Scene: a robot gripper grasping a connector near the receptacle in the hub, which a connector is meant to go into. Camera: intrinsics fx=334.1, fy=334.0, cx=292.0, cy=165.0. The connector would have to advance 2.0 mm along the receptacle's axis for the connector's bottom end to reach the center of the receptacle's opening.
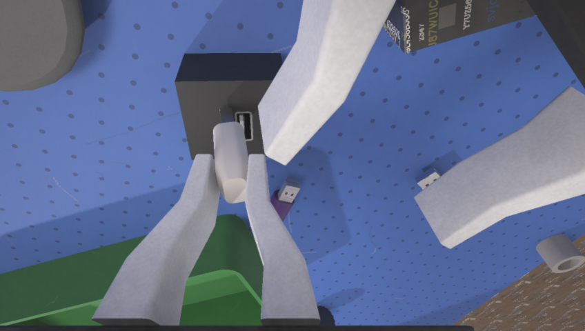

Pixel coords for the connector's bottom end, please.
(227, 121)

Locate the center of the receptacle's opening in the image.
(244, 126)

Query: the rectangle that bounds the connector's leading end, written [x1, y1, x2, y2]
[219, 107, 235, 135]

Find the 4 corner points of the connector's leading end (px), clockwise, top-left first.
(219, 108), (231, 107), (235, 133), (224, 135)

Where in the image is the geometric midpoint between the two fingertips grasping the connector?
(234, 170)

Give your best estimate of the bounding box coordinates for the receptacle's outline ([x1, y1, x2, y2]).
[236, 112, 251, 139]

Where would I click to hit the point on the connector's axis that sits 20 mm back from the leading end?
(231, 153)

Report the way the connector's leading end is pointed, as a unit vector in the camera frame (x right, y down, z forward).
[-0.20, -0.63, 0.75]

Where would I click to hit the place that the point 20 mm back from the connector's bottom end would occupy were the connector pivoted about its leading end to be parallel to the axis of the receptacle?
(225, 155)

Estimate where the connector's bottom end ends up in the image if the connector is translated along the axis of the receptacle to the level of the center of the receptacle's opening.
(228, 118)

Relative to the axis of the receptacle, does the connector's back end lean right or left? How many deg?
6° right

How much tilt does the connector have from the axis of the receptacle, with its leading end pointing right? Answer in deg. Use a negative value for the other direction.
-6

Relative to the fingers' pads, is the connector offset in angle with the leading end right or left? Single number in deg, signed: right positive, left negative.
-12

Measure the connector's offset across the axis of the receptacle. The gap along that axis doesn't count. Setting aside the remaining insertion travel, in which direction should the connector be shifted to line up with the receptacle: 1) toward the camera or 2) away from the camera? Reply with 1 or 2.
2

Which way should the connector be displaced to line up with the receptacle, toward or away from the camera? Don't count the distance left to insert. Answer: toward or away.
away

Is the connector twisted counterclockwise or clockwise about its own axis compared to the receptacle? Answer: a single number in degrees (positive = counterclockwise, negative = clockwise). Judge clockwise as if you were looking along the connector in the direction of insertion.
2
